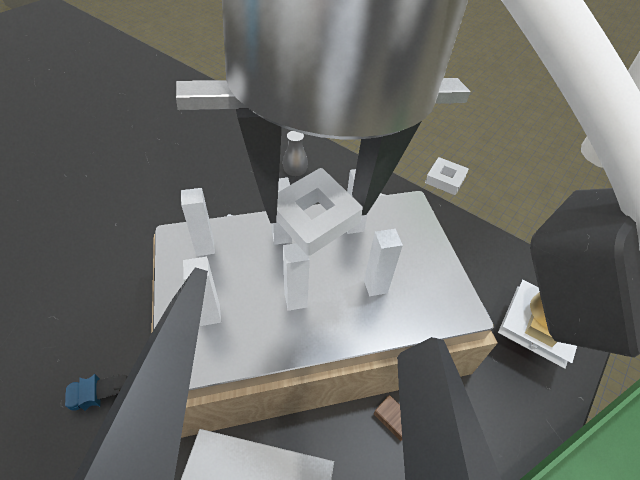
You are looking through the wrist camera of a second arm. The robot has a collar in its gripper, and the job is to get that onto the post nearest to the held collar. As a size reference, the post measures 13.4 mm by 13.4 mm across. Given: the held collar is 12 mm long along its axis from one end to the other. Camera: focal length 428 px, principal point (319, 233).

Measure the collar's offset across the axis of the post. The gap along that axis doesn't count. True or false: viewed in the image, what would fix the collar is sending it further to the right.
False
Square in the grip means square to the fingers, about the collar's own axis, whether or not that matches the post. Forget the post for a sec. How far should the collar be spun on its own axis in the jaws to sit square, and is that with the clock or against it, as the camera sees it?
25 degrees with the clock
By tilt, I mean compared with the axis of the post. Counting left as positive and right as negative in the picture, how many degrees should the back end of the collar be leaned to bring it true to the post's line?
-4°
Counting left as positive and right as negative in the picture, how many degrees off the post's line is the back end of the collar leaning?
4°
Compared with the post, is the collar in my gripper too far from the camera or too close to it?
It's too far from the camera.
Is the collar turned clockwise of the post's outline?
No.
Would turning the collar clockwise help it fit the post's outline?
Yes.
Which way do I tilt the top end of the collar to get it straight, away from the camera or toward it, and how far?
Away from the camera, 6 degrees
